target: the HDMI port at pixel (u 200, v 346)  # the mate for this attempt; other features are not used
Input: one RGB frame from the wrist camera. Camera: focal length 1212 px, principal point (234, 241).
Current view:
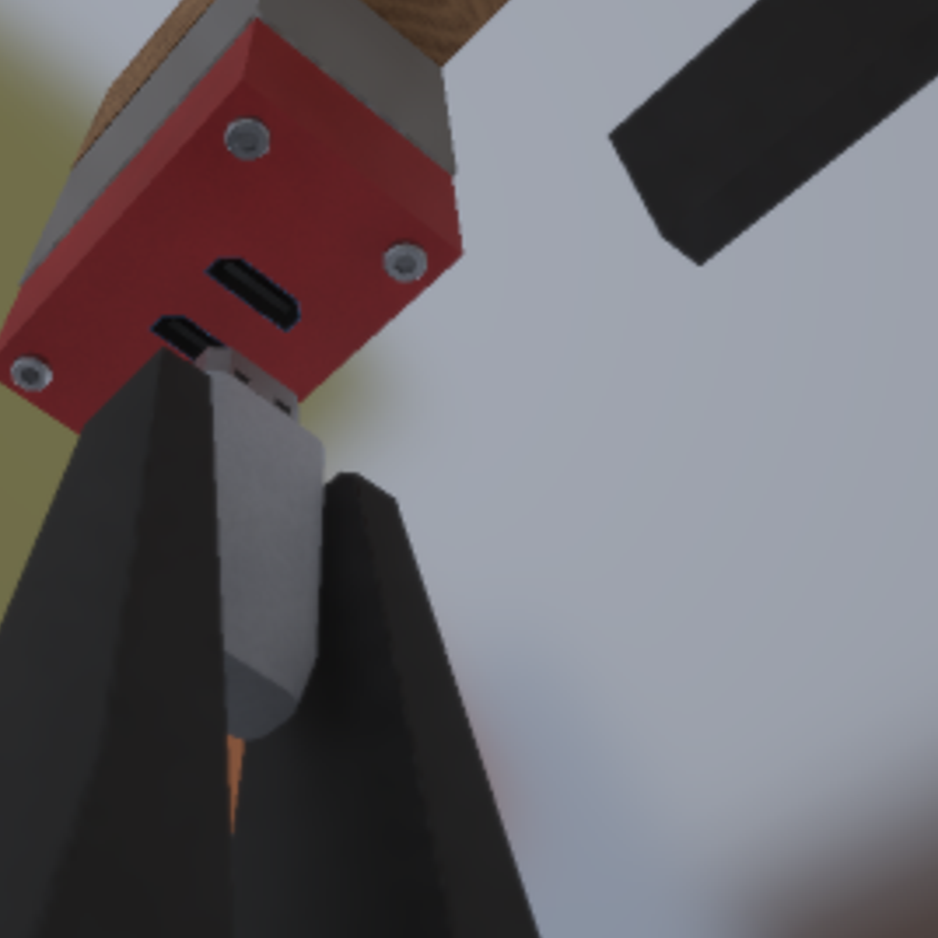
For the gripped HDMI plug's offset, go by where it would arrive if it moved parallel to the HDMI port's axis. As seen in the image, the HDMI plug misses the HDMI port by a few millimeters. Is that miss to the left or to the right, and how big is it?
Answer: To the right, 7.4 mm

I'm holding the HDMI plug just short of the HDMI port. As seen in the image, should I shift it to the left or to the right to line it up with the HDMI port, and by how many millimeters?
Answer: To the left, 7.4 mm

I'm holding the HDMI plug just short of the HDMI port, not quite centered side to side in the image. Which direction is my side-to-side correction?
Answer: Leftward.

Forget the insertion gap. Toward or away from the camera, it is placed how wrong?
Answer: Too much toward the camera
